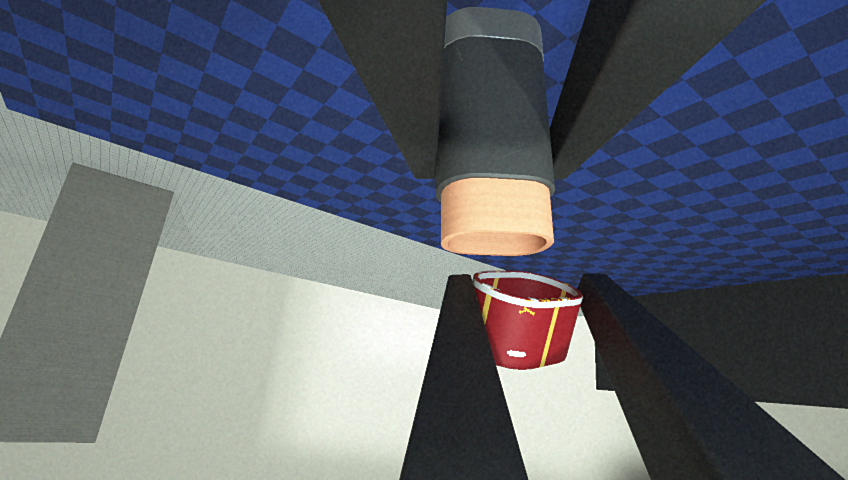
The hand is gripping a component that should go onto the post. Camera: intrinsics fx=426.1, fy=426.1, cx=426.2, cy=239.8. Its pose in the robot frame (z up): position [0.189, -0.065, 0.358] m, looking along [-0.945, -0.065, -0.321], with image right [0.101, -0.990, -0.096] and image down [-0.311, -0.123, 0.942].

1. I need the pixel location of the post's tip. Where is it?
(496, 244)
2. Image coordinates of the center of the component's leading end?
(528, 283)
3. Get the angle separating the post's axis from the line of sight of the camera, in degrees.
72°
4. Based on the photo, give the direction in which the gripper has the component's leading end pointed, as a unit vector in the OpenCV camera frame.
[0.18, -0.96, -0.20]
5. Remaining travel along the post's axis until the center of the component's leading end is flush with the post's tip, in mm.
7.6 mm
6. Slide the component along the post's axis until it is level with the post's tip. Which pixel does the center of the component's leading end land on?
(526, 255)
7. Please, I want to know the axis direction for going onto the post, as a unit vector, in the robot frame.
[-0.01, 0.08, -1.00]
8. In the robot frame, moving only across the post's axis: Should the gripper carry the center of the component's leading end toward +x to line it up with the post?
yes
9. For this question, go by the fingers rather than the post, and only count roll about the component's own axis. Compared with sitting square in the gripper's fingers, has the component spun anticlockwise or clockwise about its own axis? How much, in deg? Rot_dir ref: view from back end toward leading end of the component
clockwise, 29°
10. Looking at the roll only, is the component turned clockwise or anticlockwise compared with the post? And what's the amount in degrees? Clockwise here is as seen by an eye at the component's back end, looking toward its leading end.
clockwise, 32°
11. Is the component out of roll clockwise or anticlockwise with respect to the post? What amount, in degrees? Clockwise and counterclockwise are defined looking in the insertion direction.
clockwise, 32°
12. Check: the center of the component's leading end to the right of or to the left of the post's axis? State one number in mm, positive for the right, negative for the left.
7.3
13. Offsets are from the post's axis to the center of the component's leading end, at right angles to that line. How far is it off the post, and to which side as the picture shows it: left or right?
7.3 mm to the right
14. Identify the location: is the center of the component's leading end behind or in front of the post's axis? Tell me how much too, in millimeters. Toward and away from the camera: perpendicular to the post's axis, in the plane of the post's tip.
behind, 10.9 mm
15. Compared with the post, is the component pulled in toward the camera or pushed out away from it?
Pushed out
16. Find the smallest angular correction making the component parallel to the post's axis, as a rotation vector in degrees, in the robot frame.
[7, 31, 3]
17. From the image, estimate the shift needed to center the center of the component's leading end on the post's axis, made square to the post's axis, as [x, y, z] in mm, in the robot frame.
[8.2, 10.2, 0.8]
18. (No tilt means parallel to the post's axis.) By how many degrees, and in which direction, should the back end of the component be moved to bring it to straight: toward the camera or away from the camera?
28°, toward the camera
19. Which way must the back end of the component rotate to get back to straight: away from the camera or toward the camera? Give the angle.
Toward the camera, 28°
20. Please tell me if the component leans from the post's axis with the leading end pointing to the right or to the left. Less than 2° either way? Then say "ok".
right
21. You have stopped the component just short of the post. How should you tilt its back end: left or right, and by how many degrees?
Right, 15°
